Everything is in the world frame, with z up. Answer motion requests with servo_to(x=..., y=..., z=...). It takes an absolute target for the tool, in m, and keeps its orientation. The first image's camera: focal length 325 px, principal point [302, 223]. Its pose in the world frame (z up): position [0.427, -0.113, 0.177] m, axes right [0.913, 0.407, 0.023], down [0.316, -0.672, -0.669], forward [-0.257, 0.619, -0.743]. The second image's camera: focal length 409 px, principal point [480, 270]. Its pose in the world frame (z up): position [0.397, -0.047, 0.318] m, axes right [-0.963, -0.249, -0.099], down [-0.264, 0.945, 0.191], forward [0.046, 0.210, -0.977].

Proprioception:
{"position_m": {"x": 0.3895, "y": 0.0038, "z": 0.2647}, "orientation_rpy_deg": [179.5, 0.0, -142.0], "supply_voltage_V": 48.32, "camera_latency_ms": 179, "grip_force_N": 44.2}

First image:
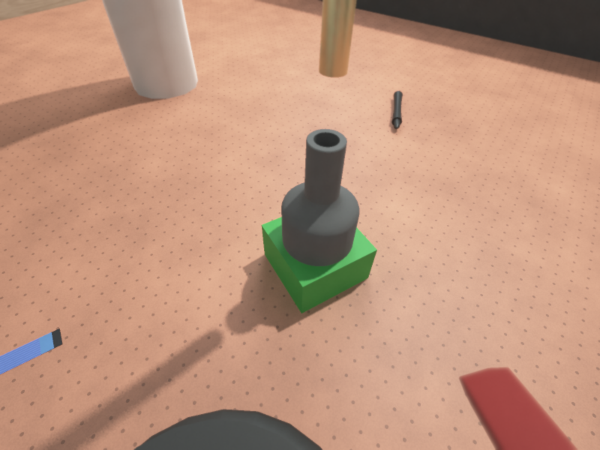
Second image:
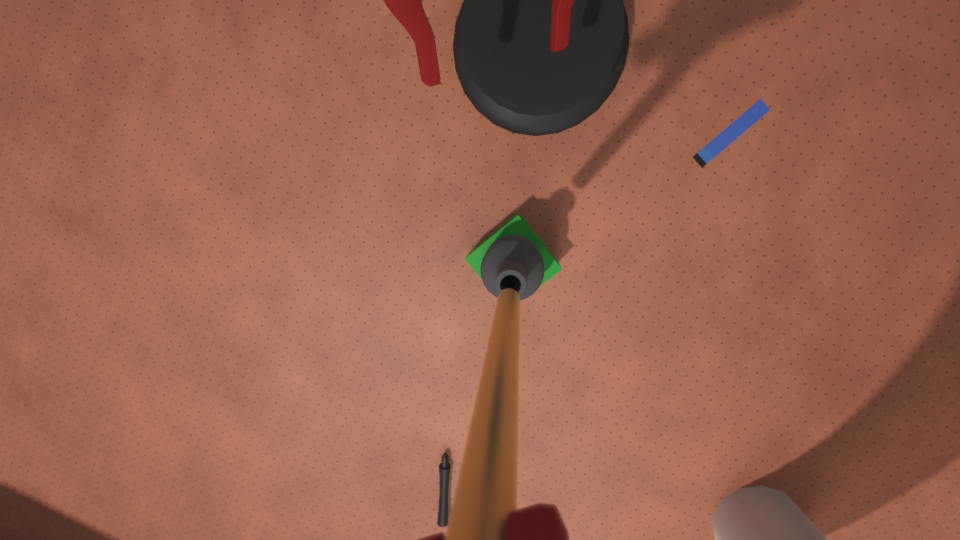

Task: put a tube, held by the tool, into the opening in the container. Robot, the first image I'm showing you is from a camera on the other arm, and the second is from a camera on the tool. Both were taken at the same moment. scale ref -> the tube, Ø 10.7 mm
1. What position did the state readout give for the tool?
{"x": 0.3895, "y": 0.0038, "z": 0.2647}
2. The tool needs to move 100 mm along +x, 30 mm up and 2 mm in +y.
servo_to(x=0.4895, y=0.0058, z=0.2947)
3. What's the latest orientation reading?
[179.5, 0.0, -142.0]
